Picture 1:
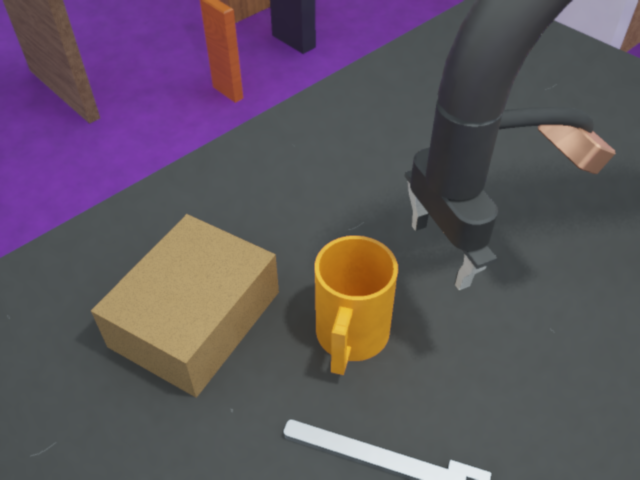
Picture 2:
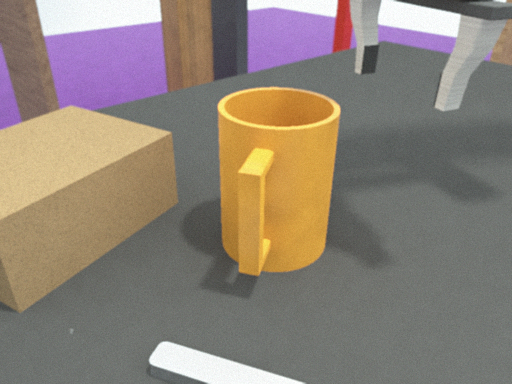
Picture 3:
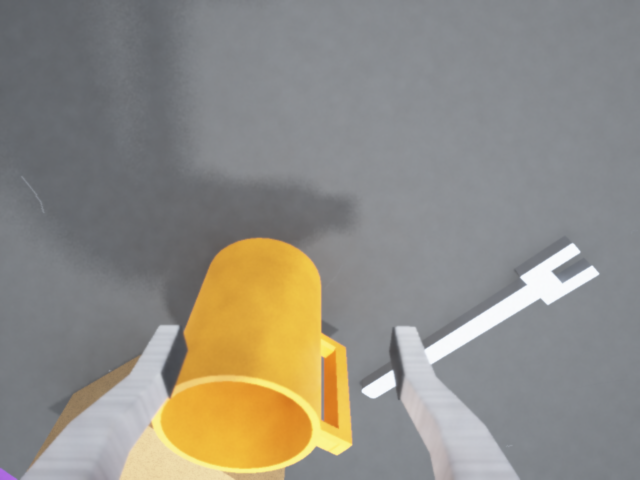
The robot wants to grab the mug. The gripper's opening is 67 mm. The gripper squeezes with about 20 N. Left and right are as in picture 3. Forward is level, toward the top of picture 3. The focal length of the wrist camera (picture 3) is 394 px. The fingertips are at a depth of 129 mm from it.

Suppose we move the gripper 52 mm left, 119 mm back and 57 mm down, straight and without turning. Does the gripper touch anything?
Yes.
